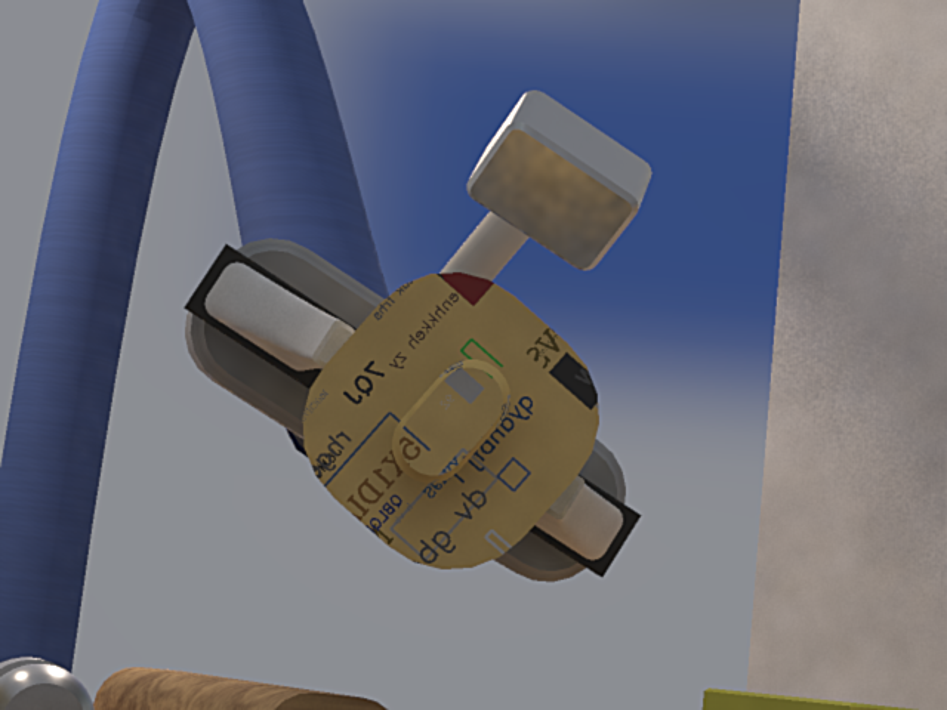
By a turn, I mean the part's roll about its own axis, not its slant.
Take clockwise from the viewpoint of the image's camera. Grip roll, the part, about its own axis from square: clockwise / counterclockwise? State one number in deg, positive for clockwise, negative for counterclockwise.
8
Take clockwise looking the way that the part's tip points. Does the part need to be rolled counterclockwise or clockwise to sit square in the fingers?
Clockwise
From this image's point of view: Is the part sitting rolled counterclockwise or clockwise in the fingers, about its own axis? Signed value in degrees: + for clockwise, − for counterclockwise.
8
